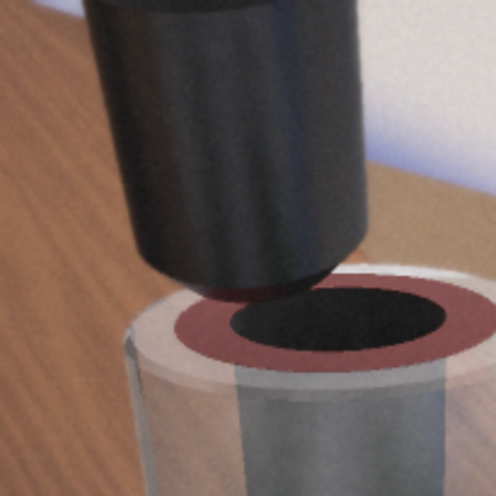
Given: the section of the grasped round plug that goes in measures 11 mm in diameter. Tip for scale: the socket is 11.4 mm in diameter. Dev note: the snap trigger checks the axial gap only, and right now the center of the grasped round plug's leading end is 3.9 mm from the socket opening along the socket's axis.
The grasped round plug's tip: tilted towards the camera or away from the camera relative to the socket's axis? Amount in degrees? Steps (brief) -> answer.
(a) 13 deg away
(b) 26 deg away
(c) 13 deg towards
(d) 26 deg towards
If it were straight, the grasped round plug would be seen about 76° from end-on
It's seen about 63° from end-on
Its rear end leans 76 - 63 = 13° towards the camera, so its tip points away from the camera
Answer: a

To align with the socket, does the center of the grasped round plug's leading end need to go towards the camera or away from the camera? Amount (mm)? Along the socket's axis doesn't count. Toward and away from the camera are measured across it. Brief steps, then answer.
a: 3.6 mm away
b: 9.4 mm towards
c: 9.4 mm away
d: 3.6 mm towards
Tip at (257, 261), socket at (338, 317)
Gap along the axis ≈ 3.9 mm
Pushed straight in, it lands at (263, 342)
Its miss has a component of 21.3 px towards the camera
Scale that way ≈ 5.92 px/mm
Offset = 21.3 / 5.92 = 3.6 mm
Answer: a

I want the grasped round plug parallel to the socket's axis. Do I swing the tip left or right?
Left

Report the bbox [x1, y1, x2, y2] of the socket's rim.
[230, 288, 446, 352]
